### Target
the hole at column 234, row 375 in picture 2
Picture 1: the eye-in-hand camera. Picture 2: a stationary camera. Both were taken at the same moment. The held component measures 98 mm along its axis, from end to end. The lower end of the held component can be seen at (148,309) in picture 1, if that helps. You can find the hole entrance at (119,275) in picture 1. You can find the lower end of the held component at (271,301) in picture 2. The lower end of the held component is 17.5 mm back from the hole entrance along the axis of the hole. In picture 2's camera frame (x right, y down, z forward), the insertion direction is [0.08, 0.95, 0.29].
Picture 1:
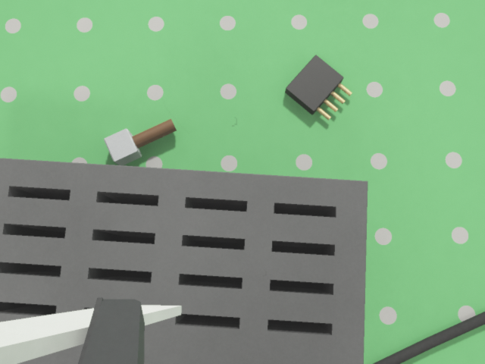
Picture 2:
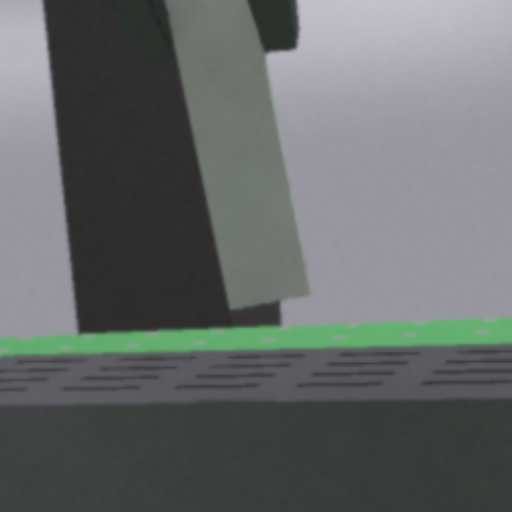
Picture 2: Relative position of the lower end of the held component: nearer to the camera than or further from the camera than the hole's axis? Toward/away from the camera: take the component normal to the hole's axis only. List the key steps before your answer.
Picture 2: tip at (271,301), hole at (234,375)
Picture 1: tip at (148,309), hole at (119,275)
Let g be the gap along the axis, d the offset away from picture 2's camera, and s the offset to the right in picture 2
s ≈ 9.5 mm
In picture 2 it looks 15.1 mm out along the axis: 0.98 g + 0.18 d = 15.1
In picture 1 it looks 9.6 mm across the axis (down is positive): -0.98 d - 0.18 s = 9.6
Solving: g = 17.5 mm, d = -11.5 mm
=> nearer
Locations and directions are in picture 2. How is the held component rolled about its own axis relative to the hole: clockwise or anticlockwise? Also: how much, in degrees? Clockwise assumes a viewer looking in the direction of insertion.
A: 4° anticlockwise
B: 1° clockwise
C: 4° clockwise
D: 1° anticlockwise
A
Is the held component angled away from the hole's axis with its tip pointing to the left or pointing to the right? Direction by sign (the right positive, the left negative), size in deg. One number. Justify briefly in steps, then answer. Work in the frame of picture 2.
Tip at (271,301)
50 mm back along its center line: (223,65)
If it were straight, that would be at (253,60)
The difference has a component of 30.3 px to the left
At about 4.81 px/mm, that's 30.3 / 4.81 = 6.3 mm
Its tail end leans asin(6.3 / 50) = 7° that way, so its tip points to the right
=> 7
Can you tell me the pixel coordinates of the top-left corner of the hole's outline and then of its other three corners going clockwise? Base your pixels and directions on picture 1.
(88,267), (151,271), (150,283), (87,279)
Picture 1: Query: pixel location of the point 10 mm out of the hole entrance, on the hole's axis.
(111,276)
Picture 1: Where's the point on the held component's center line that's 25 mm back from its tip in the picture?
(111,317)
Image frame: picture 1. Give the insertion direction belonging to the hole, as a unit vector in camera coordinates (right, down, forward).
[0.00, 0.16, 0.99]
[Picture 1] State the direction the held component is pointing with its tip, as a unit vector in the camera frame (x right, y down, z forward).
[0.14, 0.18, 0.97]
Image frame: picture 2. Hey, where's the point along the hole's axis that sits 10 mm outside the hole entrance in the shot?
(230,331)
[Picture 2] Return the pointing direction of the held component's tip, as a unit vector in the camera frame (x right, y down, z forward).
[0.20, 0.95, 0.23]
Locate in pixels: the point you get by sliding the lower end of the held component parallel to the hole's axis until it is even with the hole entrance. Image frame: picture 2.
(277,381)
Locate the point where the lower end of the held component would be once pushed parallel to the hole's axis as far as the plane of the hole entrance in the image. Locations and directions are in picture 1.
(159,304)
